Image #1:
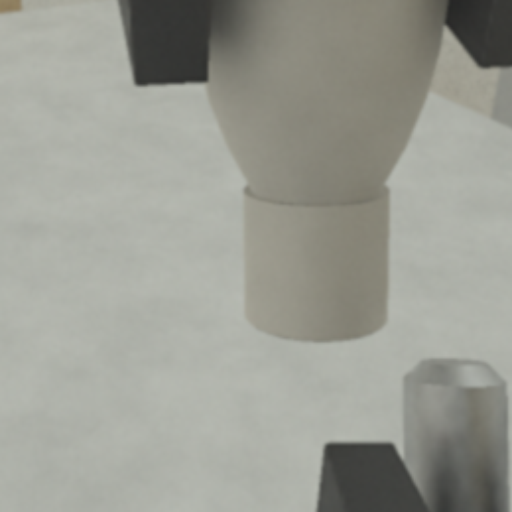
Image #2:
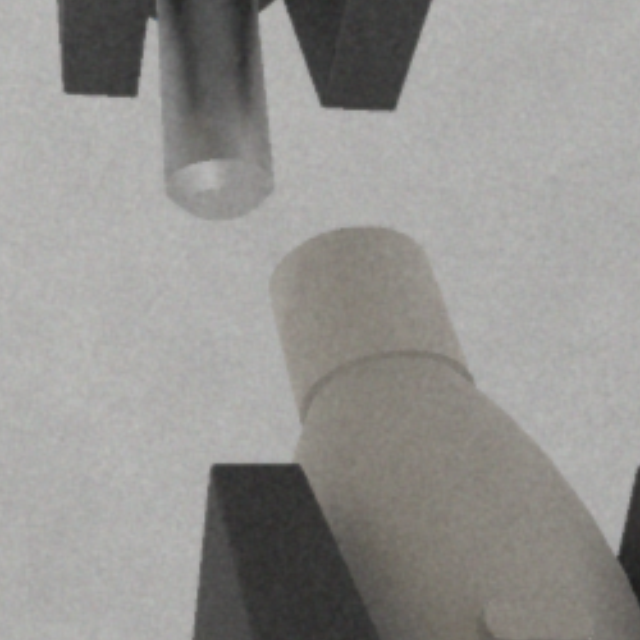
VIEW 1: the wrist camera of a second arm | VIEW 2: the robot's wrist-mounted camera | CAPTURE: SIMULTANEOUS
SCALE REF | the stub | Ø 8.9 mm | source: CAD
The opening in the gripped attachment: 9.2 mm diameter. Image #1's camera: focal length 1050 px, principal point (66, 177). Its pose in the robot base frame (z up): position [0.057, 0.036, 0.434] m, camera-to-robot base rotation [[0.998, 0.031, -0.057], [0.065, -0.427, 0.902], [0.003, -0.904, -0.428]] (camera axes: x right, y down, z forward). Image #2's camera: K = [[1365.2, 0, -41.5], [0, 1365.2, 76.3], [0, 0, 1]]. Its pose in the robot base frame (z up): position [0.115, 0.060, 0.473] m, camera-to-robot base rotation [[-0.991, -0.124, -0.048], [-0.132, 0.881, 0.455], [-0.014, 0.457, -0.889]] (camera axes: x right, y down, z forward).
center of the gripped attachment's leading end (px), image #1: (315, 318)
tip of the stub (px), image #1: (453, 361)
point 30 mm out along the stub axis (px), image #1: (447, 34)
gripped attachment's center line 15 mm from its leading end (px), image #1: (315, 163)
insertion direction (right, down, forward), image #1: [0.00, 1.00, -0.06]
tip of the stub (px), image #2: (220, 204)
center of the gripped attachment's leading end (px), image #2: (347, 278)
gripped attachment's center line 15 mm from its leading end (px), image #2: (395, 431)
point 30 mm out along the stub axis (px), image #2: (247, 585)
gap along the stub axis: 4 mm
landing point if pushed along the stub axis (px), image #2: (342, 239)
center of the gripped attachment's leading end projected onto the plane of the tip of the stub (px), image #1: (315, 355)
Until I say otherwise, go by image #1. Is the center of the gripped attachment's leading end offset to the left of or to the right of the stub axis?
left
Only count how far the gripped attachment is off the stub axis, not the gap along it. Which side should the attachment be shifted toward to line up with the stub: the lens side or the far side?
the lens side
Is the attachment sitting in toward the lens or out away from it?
out
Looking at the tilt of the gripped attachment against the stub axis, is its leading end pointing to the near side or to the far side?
far side
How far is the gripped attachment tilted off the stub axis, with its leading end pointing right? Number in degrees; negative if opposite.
-2
